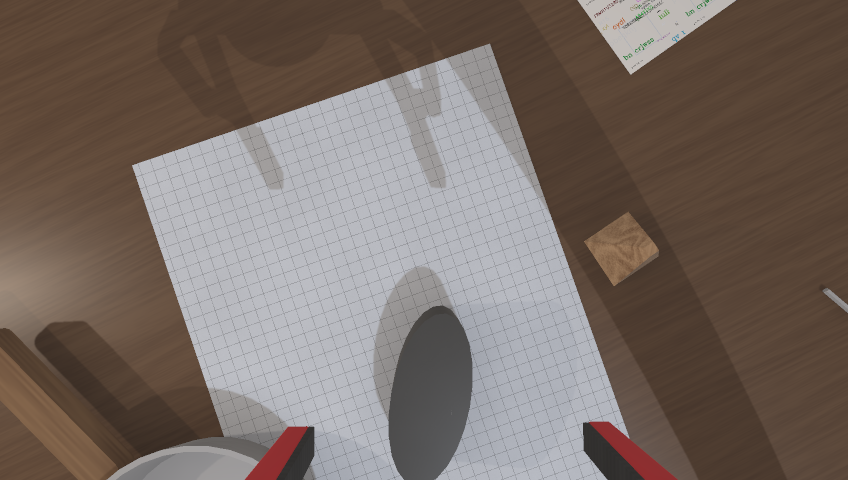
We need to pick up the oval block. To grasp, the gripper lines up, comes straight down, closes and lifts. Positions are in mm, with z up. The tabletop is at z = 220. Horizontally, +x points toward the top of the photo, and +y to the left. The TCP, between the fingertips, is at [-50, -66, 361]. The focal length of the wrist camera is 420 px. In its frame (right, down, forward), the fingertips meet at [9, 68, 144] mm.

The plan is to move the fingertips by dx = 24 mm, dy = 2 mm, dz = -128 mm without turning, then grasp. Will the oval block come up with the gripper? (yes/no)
no
